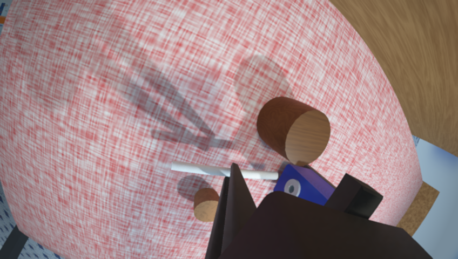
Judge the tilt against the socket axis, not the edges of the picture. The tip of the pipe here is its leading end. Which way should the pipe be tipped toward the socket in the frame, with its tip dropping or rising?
dropping

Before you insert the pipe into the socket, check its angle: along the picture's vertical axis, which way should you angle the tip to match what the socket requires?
Down

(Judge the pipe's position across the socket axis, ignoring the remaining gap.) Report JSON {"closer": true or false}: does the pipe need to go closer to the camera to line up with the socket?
{"closer": true}

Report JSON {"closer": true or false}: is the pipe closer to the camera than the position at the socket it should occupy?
{"closer": false}

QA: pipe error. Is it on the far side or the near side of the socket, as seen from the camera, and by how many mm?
Far side, 5 mm

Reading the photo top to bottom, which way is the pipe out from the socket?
Toward the top

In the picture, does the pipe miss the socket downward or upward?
It misses upward in the picture.

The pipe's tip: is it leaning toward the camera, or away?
toward

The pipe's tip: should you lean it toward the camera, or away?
away

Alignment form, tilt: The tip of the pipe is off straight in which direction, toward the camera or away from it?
The tip is off straight by 5° toward the camera.
